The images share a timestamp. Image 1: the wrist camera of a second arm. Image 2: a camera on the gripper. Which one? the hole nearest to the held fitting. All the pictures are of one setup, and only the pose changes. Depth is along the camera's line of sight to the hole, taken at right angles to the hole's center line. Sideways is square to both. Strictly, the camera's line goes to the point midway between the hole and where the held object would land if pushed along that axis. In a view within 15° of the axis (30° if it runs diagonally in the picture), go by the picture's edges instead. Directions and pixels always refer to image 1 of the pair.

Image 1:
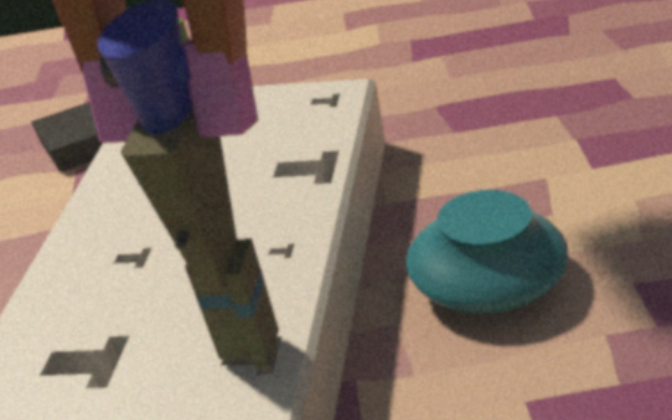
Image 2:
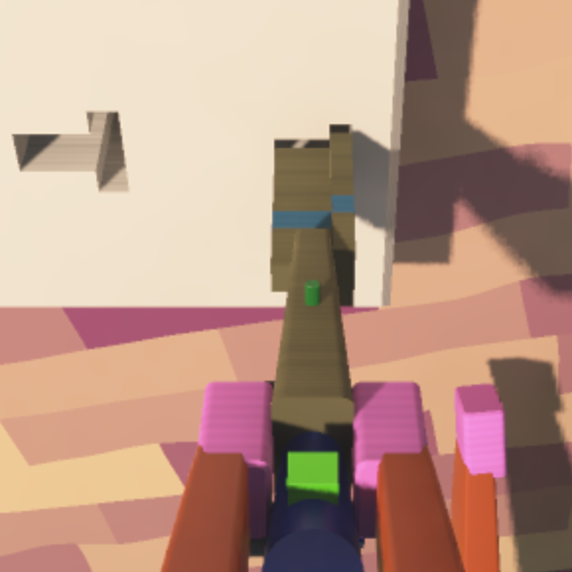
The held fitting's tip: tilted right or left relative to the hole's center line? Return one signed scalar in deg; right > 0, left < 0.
0

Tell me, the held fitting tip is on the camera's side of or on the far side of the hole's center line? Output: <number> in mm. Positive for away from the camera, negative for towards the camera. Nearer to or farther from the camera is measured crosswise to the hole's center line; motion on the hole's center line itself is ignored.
0.0

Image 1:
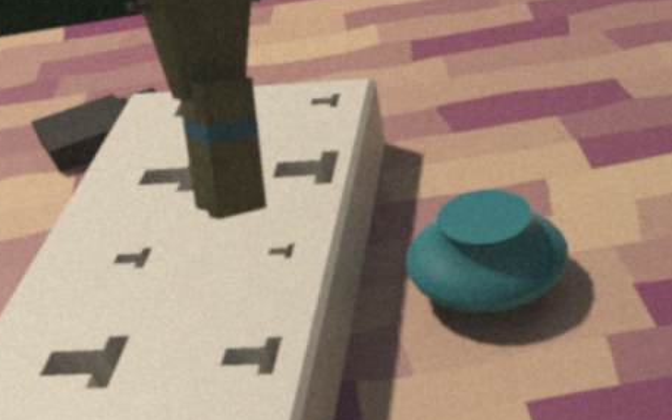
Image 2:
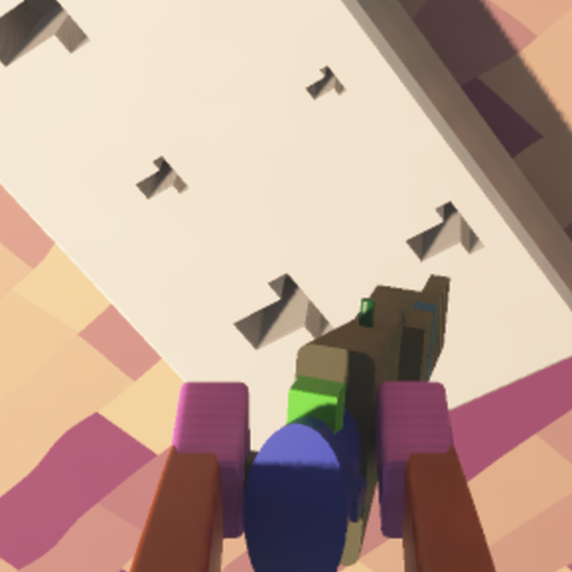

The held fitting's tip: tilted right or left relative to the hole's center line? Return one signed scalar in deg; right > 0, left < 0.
-10

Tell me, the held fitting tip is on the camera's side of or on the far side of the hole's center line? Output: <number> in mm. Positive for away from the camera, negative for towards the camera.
8.1

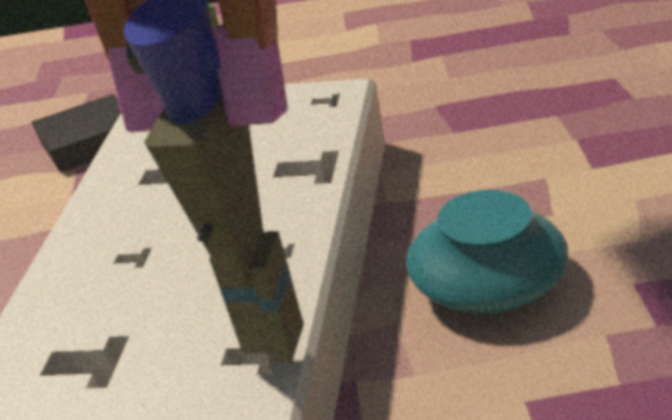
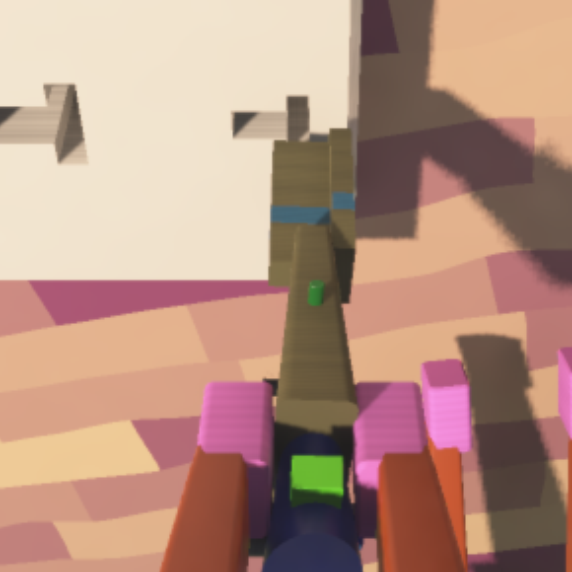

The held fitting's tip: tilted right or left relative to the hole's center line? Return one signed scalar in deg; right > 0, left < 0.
0

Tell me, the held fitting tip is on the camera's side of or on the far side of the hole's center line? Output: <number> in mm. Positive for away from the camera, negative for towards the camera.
-4.0

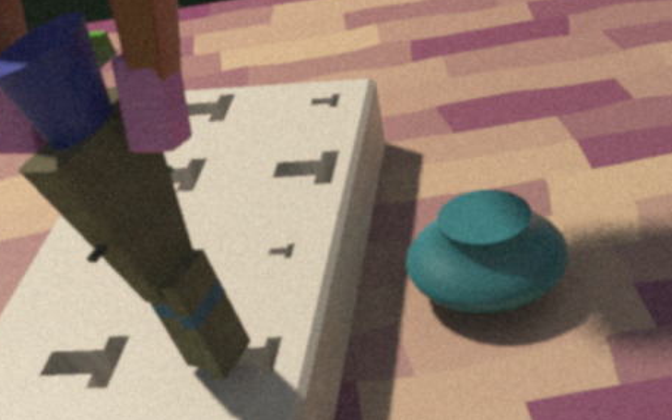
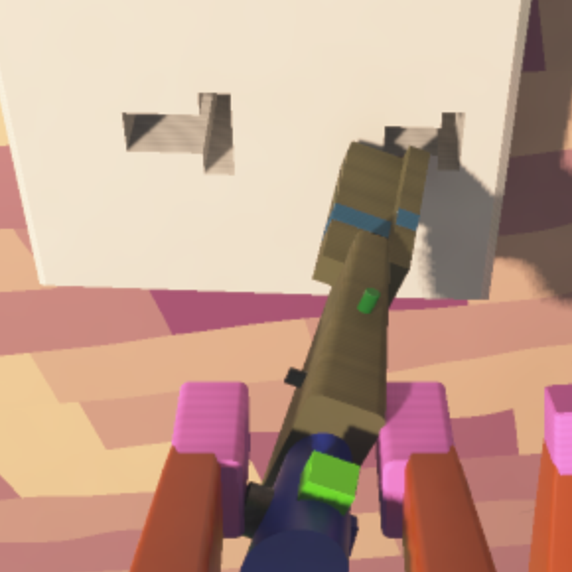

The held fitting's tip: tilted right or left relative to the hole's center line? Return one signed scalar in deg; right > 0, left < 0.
7

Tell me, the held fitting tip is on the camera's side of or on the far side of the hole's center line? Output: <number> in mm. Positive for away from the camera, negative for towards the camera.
-0.2

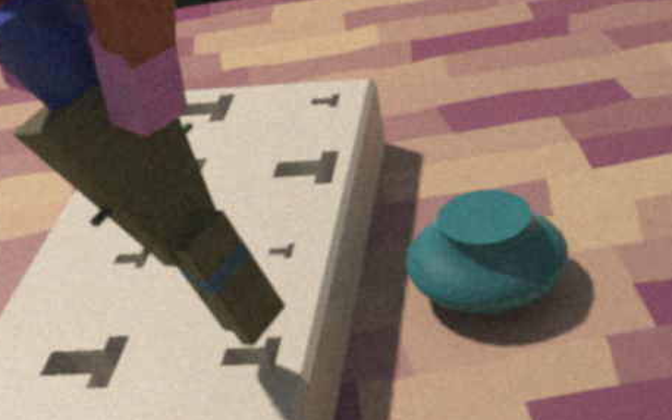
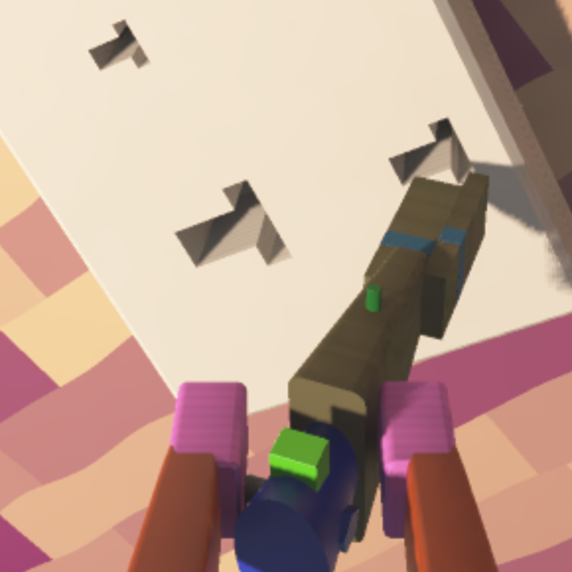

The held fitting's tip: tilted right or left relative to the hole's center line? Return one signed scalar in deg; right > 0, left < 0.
15

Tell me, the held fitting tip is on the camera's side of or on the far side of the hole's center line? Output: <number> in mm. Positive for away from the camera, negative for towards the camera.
-3.1
